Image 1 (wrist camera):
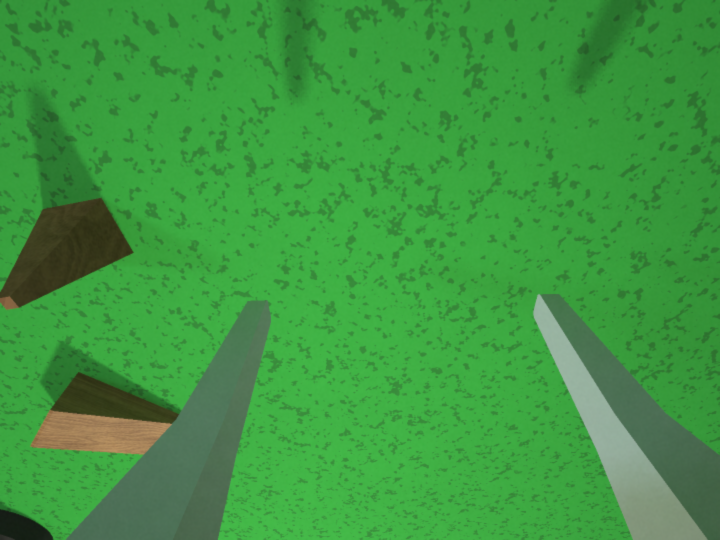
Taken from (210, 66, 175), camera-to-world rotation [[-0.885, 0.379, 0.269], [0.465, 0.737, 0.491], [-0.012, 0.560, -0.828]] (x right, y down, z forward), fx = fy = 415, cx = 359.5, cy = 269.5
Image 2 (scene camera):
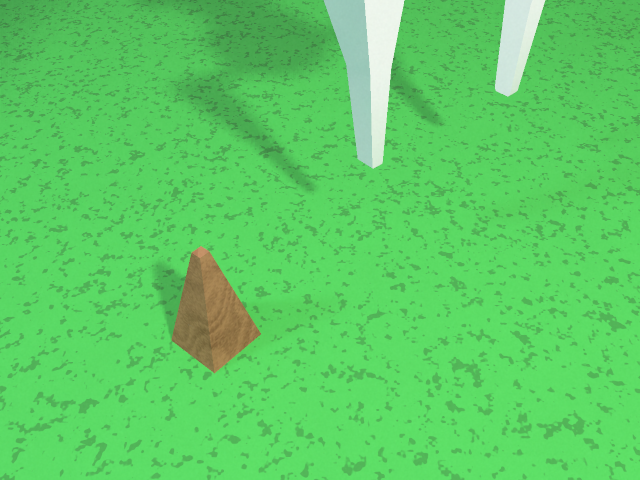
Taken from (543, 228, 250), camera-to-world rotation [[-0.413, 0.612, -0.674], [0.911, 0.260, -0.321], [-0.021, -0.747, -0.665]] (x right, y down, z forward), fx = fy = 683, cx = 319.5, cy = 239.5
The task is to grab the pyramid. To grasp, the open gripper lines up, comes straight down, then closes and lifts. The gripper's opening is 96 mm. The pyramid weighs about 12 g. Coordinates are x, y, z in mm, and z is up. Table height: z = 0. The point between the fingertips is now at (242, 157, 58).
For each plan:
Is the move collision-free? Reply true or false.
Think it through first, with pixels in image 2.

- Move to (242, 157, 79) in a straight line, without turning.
Path of the gripper's tip: (442, 125) to (446, 89)
Height above the table: 58 mm to 79 mm
Nothing is in the way.
Answer: true
